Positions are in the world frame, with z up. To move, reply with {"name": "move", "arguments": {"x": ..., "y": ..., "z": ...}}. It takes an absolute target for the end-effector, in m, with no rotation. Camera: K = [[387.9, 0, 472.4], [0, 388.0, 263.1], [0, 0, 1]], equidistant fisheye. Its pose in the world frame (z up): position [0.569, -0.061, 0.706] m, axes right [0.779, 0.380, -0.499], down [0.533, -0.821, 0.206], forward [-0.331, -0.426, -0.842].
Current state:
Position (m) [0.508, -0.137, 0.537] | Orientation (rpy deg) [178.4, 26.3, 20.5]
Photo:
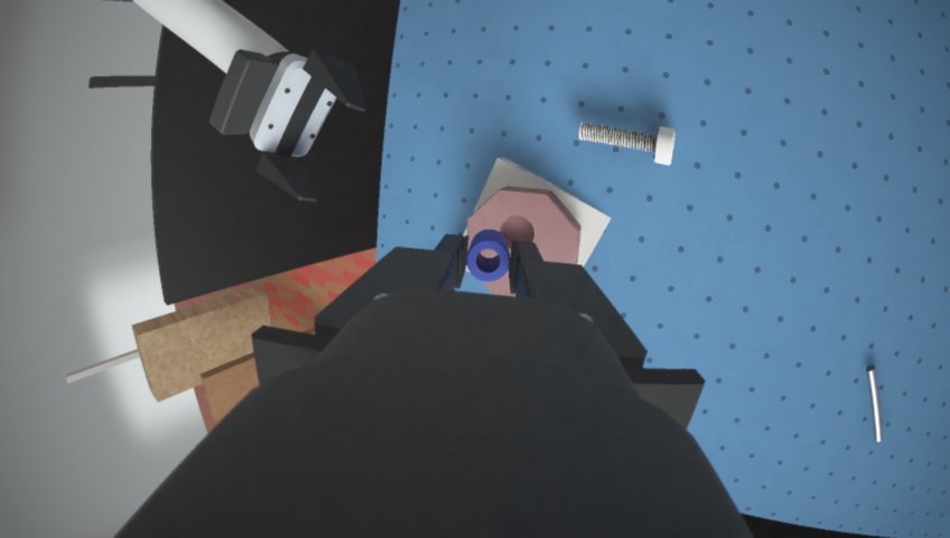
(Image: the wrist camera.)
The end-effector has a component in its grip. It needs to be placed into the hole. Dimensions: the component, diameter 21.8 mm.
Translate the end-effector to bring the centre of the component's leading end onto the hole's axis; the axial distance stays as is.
{"name": "move", "arguments": {"x": 0.512, "y": -0.135, "z": 0.536}}
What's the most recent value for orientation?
[178.4, 26.3, 20.5]
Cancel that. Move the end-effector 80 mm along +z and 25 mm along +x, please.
{"name": "move", "arguments": {"x": 0.533, "y": -0.137, "z": 0.617}}
